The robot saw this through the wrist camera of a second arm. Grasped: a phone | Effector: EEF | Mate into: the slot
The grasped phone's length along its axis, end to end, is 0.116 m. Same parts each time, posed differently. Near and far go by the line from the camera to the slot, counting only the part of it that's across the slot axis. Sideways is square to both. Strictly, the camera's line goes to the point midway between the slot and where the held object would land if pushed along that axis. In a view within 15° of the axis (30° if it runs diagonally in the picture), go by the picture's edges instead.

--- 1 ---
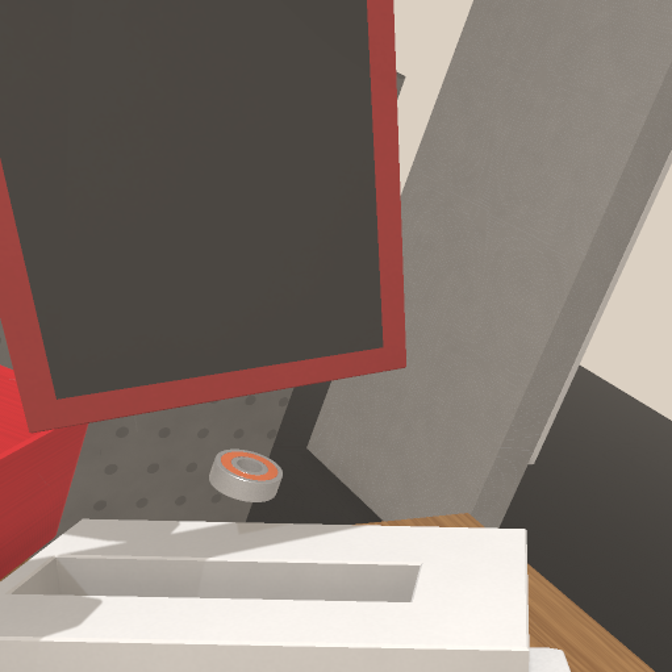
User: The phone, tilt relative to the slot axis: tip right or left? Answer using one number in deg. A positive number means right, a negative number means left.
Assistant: 3.1

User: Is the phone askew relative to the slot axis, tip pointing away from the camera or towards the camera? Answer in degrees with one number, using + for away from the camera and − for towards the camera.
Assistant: 7.7

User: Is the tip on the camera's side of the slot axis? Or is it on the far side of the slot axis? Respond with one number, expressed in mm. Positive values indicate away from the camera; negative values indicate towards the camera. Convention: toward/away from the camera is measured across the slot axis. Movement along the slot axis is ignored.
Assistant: 9.8

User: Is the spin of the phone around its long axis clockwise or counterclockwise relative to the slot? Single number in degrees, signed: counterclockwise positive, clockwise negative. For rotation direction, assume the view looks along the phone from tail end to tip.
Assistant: 30.3

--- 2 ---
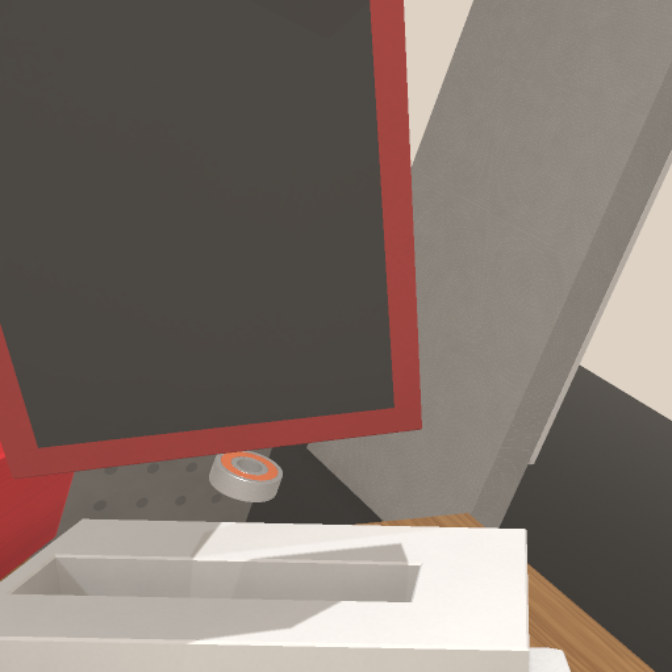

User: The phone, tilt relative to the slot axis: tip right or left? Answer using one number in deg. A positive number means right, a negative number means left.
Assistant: 4.6

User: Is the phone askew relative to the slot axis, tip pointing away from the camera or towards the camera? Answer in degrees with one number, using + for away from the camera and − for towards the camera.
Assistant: 10.8

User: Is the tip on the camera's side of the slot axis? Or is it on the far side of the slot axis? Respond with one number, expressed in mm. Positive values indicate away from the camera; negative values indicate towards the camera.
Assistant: -1.3

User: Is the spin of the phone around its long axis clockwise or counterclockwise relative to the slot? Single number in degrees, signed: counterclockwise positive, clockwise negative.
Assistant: 16.4

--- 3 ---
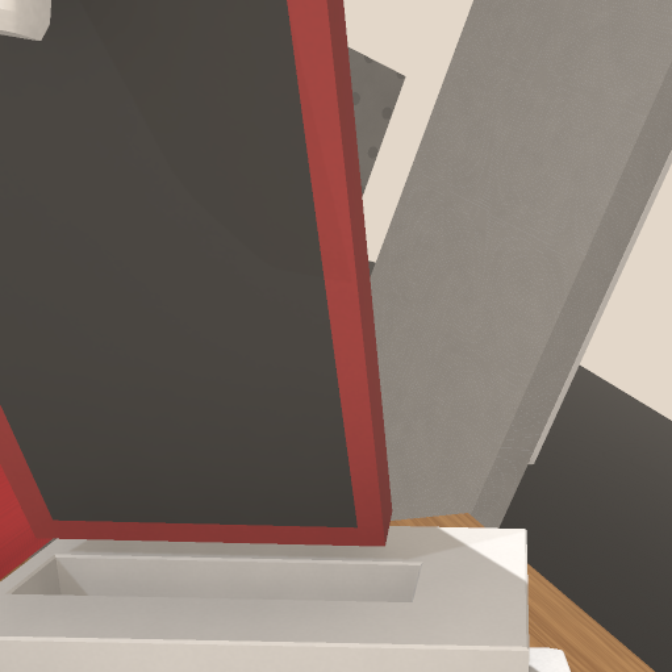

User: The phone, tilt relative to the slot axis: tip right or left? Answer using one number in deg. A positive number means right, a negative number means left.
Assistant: 7.5

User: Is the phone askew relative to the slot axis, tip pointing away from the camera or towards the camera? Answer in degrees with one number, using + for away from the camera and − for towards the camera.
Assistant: 19.4

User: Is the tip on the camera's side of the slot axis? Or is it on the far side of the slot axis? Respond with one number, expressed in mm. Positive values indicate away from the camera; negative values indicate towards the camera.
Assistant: 9.5

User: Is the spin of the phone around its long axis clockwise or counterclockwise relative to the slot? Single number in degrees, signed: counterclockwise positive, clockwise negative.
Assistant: 0.0

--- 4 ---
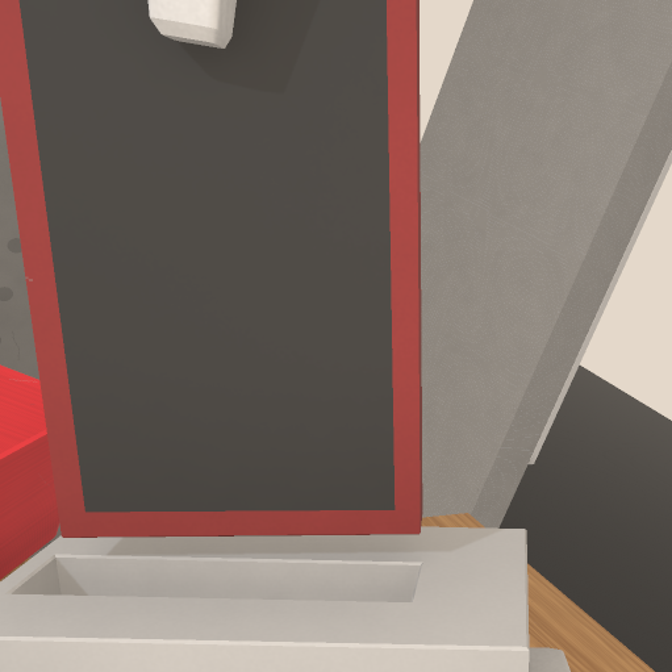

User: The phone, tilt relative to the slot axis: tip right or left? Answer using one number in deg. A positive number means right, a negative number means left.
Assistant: 0.0

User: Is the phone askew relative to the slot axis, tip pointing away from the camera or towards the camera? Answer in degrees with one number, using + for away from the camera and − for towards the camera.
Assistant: 0.0

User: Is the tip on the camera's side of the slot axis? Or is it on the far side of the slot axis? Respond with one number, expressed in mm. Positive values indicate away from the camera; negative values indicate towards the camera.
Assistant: 7.2

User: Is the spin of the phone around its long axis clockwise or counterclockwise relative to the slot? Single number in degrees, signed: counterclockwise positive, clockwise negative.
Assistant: 4.2

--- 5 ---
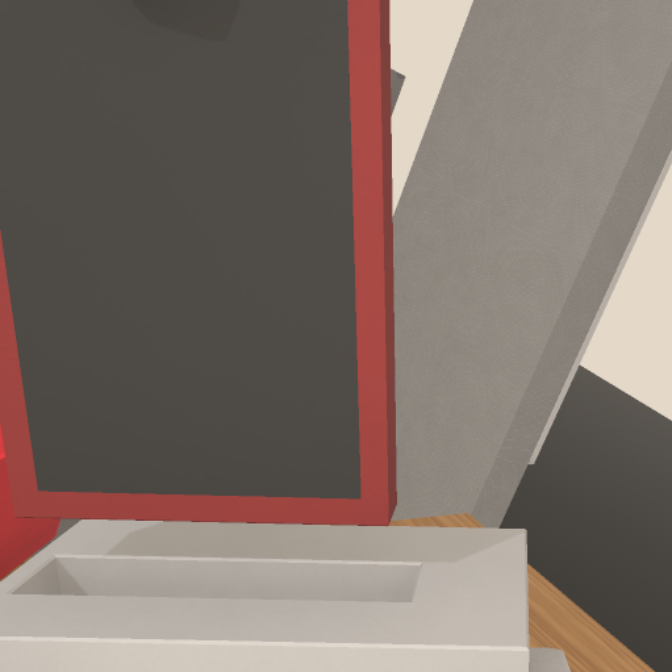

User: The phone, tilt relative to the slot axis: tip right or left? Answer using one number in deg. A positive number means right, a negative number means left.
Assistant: -0.1

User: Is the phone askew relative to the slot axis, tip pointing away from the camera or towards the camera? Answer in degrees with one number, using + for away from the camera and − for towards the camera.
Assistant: 0.0

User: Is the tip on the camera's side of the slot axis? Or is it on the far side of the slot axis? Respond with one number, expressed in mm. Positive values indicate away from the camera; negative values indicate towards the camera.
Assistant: 1.8

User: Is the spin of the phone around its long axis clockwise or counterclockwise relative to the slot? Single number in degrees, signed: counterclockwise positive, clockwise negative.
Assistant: 0.0

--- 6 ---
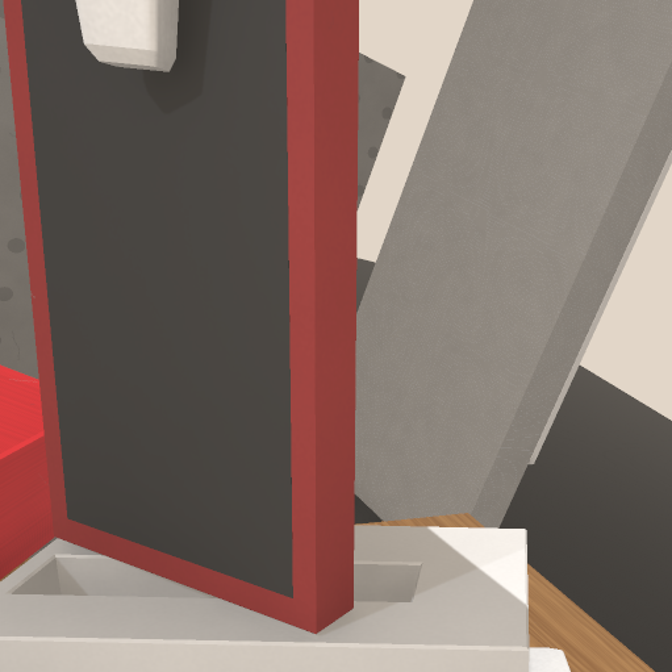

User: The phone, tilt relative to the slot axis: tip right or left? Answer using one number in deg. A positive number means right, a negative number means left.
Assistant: -2.1

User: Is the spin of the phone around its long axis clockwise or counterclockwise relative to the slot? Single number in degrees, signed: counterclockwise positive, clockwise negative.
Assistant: -26.7

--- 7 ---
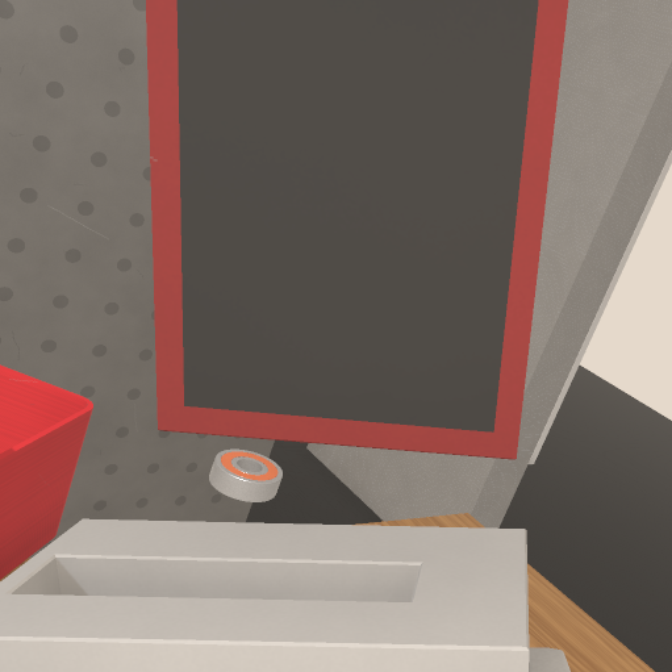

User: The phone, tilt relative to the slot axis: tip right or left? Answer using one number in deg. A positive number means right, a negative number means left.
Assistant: -3.9

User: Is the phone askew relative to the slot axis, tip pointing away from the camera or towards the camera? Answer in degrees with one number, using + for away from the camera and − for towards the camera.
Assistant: 2.9

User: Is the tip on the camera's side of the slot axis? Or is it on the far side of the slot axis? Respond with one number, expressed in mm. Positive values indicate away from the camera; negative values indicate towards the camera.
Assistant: 4.5

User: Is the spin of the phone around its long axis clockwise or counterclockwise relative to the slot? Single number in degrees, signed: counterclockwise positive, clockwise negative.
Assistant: 2.8

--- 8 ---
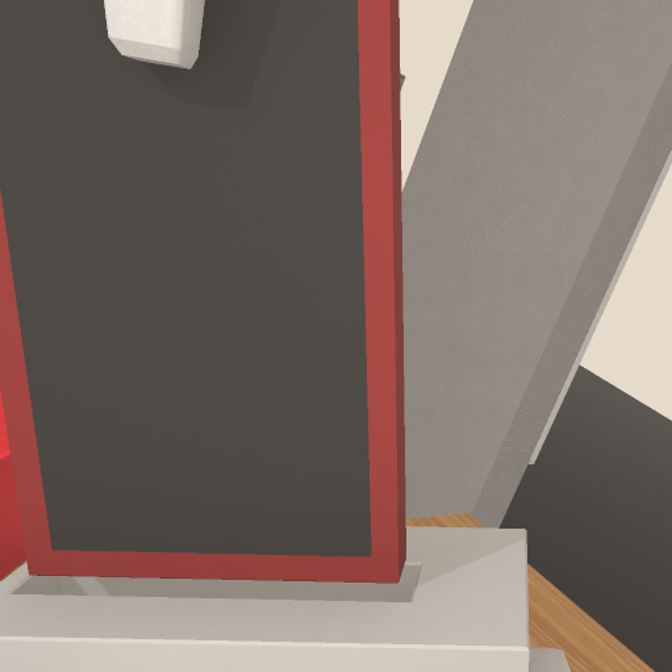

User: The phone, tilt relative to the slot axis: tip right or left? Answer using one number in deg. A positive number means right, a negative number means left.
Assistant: 0.0

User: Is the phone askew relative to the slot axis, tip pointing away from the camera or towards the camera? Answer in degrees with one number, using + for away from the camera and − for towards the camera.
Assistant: 0.0

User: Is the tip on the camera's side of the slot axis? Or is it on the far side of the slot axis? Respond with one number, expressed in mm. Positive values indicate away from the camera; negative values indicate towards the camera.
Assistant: 0.0

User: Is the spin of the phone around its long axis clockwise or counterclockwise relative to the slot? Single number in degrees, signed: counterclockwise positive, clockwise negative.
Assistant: 0.0
